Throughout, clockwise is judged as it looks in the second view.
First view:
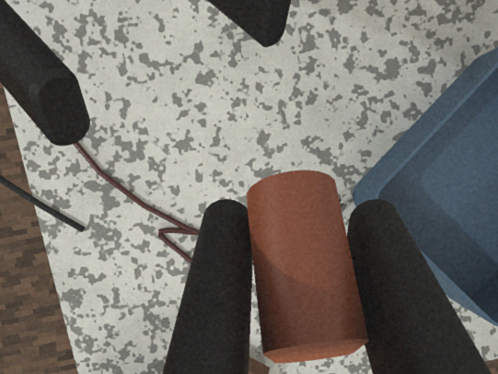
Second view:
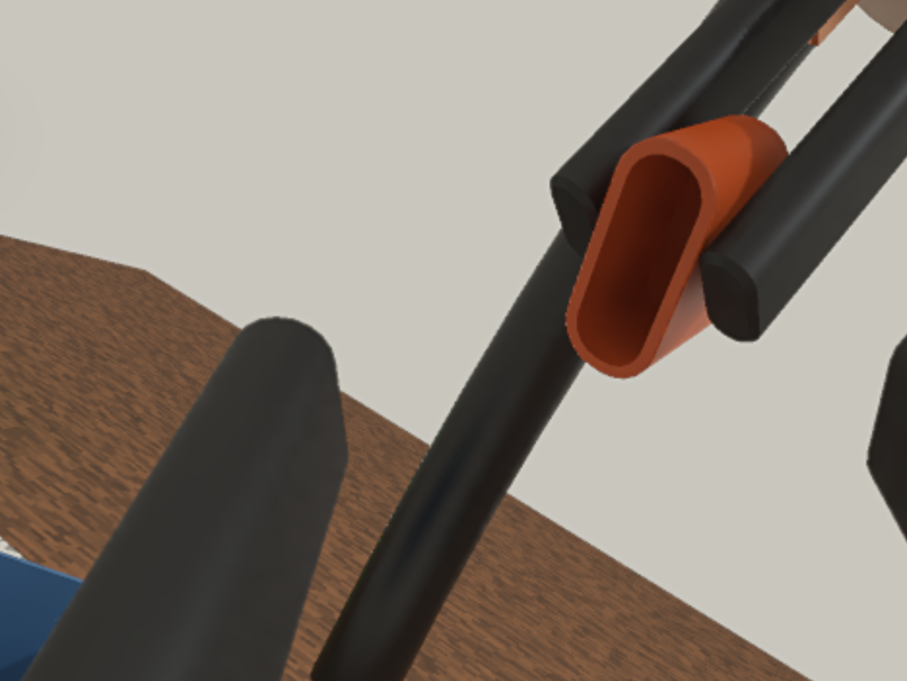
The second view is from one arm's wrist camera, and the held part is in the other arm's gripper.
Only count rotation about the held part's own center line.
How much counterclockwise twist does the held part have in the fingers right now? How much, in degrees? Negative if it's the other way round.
-6.0
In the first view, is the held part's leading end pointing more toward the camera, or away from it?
away
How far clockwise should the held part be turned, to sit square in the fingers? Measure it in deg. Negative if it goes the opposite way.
-6.0
